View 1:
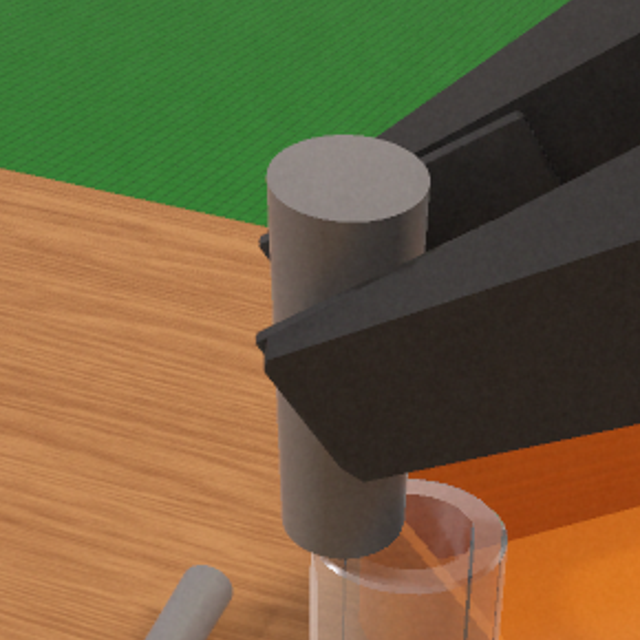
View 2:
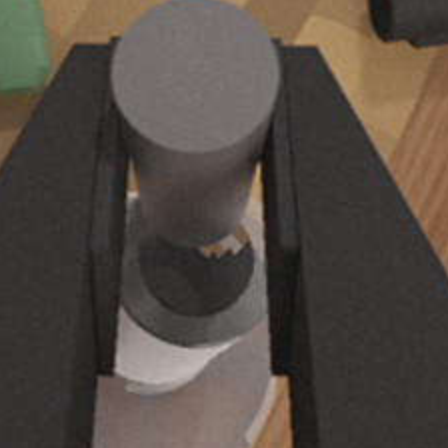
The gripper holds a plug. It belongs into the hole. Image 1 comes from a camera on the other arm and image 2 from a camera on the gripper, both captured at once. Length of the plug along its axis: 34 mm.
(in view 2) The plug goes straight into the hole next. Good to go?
Not yet. Swing the plug's top 8.6° to the right, pivoting on its lower end. Move the plug 0.6 mm to the right and 6.0 mm toward the bottom of the picture. Then guide it straight in.

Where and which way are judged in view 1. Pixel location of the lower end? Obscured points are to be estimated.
(343, 515)

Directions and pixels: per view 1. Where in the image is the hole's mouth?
(409, 530)

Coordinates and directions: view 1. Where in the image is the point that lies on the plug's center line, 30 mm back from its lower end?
(347, 226)

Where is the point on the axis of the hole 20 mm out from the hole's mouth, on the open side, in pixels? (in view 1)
(419, 332)

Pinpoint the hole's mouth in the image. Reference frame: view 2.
(197, 258)

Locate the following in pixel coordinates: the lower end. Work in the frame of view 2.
(194, 194)

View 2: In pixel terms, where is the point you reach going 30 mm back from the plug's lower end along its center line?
(195, 92)

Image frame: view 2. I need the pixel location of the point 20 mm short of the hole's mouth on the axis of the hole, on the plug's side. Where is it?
(234, 211)

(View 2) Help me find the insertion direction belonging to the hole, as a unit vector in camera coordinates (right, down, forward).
[-0.19, 0.34, 0.92]

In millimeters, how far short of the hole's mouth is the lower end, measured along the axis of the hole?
2.0 mm

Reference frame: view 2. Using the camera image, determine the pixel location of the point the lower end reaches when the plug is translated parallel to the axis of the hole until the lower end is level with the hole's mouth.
(191, 199)

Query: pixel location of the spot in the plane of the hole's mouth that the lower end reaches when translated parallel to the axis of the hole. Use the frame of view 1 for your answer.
(342, 534)
